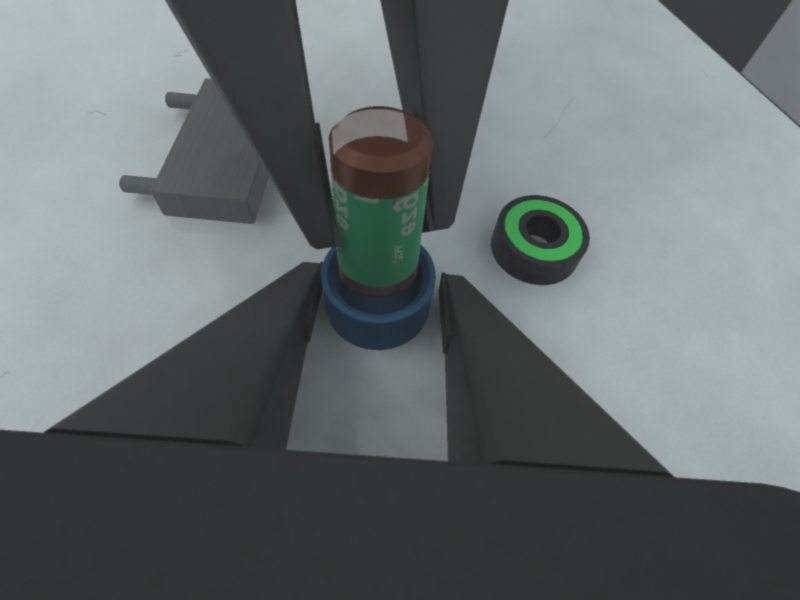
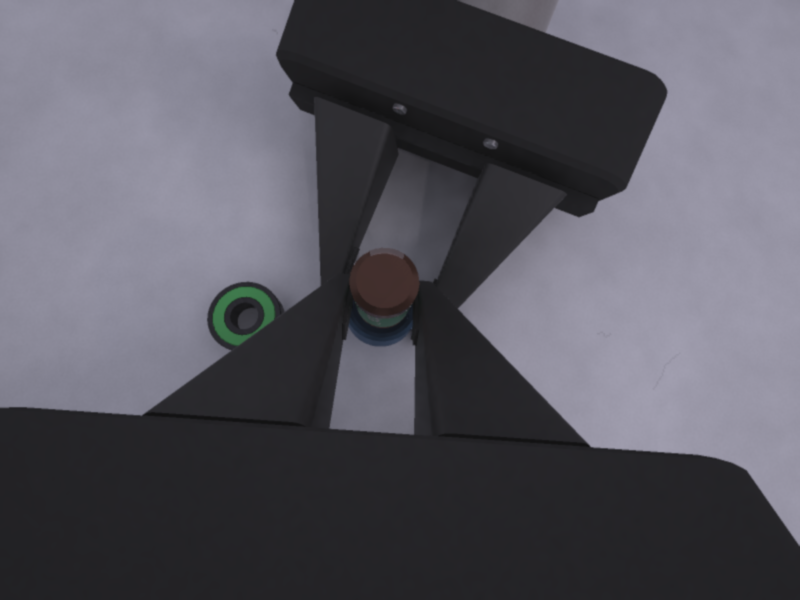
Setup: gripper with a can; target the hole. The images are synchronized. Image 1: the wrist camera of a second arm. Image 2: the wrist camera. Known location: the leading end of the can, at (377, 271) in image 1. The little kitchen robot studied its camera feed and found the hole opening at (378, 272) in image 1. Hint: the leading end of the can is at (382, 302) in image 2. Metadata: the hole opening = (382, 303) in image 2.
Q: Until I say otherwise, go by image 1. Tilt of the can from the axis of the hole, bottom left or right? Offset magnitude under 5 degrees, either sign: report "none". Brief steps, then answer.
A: Bottom at (377, 271)
30 mm back along its center line: (379, 181)
If it were straight, that would be at (379, 190)
The difference has a component of 0.1 px right
At about 4.69 px/mm, that's 0.1 / 4.69 = 0.0 mm
Its top leans asin(0.0 / 30) = 0° that way
=> none
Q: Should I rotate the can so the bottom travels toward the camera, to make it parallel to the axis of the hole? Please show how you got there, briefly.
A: Bottom at (377, 271)
30 mm back along its center line: (379, 181)
If it were straight, that would be at (379, 190)
The difference has a component of 9.5 px away from the camera
At about 3.43 px/mm, that's 9.5 / 3.43 = 2.8 mm
Its top leans asin(2.8 / 30) = 5° that way, so its bottom points toward the camera
=> no
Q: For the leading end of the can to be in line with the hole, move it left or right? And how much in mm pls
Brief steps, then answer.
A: Bottom at (377, 271), hole at (378, 272)
Gap along the axis ≈ 0.9 mm
Pushed straight in, it lands at (377, 272)
Its miss has a component of 1.0 px left
Scale that way ≈ 3.76 px/mm
Offset = 1.0 / 3.76 = 0.3 mm
=> right, 0.3 mm
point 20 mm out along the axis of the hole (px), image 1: (380, 223)
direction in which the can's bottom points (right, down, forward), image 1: [-0.05, 0.60, 0.80]
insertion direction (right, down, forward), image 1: [-0.05, 0.52, 0.85]
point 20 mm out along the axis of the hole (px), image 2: (384, 289)
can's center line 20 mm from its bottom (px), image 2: (383, 293)
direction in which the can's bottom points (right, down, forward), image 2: [-0.05, 0.16, 0.99]
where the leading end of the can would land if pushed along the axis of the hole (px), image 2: (382, 303)
